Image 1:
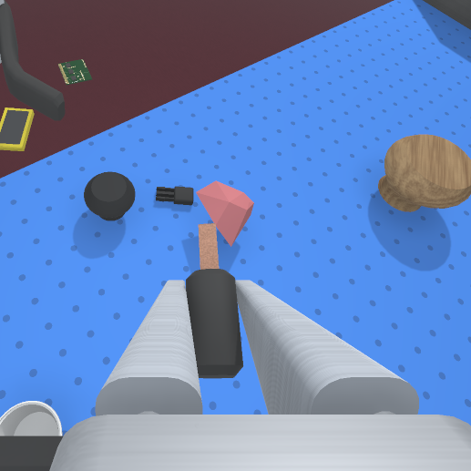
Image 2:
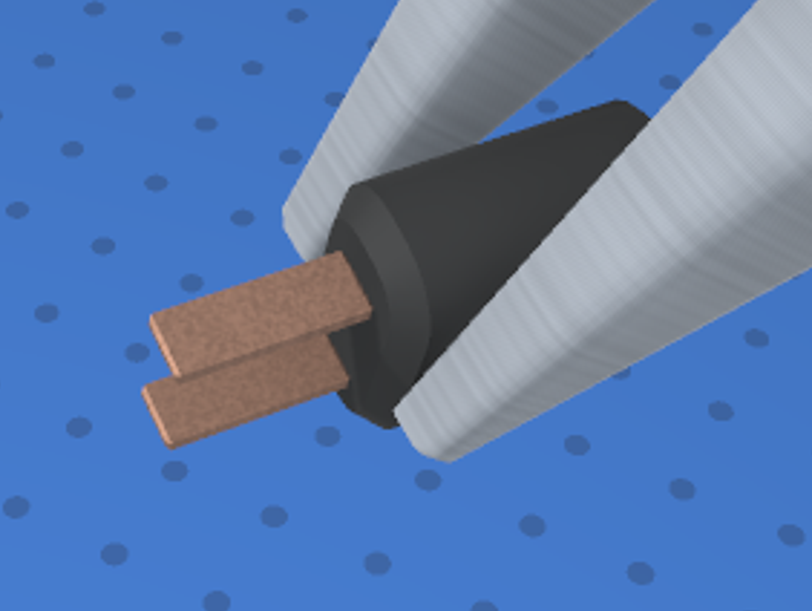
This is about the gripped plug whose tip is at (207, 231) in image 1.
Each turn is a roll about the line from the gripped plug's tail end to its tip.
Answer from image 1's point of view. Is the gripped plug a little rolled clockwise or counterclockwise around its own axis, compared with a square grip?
Counterclockwise
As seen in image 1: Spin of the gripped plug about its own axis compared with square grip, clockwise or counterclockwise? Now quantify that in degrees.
7° counterclockwise
